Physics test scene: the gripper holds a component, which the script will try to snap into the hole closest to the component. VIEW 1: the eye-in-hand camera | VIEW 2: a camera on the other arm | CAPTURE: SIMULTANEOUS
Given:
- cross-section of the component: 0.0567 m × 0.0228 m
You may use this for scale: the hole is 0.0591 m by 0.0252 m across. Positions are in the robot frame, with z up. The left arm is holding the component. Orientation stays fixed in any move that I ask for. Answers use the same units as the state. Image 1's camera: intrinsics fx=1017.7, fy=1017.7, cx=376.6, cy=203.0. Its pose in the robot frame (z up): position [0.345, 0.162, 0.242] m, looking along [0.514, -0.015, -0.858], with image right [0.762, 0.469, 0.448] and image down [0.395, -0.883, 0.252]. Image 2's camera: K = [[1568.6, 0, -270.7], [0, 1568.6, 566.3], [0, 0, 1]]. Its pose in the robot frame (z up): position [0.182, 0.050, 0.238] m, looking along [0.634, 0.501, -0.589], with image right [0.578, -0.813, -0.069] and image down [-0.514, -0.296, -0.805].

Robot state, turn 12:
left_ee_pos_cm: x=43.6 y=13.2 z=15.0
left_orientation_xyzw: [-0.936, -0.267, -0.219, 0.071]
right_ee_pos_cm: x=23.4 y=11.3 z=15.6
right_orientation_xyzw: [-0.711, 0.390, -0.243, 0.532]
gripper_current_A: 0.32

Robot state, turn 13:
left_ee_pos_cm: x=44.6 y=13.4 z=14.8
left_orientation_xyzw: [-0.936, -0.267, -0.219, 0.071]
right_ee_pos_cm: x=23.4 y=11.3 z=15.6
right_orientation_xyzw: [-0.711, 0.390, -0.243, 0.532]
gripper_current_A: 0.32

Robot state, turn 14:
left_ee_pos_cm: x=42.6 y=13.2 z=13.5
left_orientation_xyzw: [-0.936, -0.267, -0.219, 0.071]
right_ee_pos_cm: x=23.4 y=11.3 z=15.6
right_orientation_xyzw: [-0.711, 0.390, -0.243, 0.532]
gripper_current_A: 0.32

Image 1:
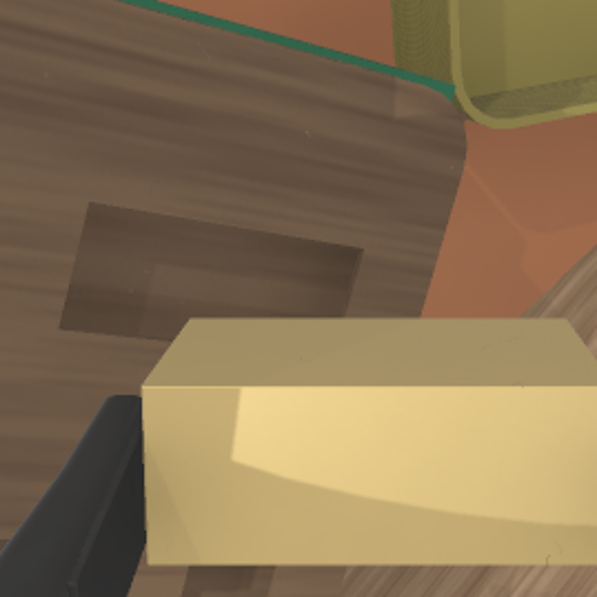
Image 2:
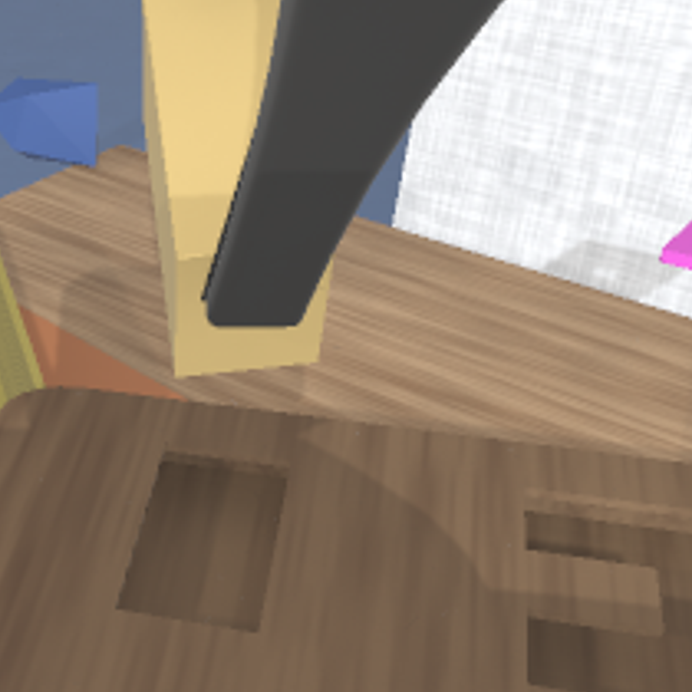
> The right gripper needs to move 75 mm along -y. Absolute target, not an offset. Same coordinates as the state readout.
x=23.4 y=3.8 z=15.6

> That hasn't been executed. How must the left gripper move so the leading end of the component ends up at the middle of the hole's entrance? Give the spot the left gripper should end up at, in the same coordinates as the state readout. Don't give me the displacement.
x=42.2 y=12.7 z=7.6

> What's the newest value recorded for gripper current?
0.32 A

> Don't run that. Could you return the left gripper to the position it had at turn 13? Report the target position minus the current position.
x=2.0 y=0.2 z=1.3
